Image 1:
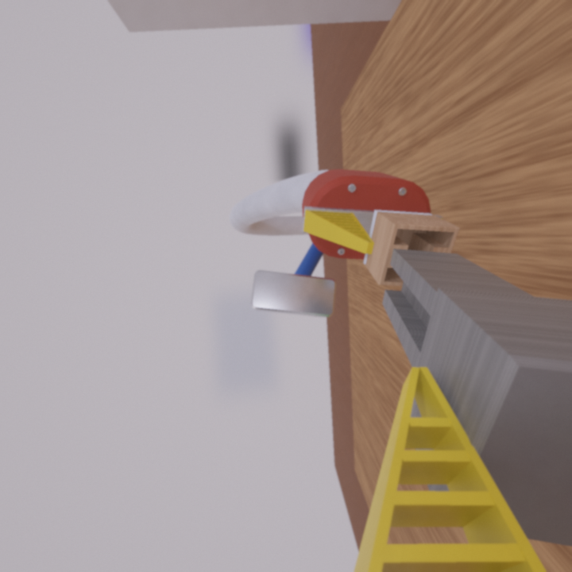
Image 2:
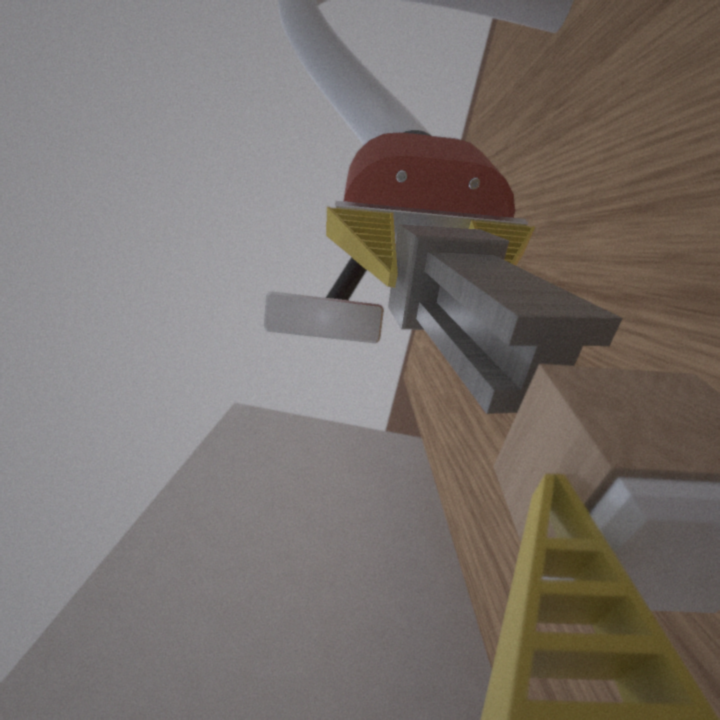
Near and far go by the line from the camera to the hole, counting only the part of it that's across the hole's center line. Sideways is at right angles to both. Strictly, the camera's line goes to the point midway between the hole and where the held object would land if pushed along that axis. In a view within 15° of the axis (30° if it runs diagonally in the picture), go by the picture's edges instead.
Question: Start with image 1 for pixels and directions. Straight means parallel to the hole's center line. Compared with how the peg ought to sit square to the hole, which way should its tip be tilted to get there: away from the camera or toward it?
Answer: Toward it
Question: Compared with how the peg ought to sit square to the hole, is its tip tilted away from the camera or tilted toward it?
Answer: Away from the camera
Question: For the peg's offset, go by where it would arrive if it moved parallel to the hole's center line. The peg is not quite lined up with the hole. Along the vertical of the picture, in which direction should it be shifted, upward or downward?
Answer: Upward
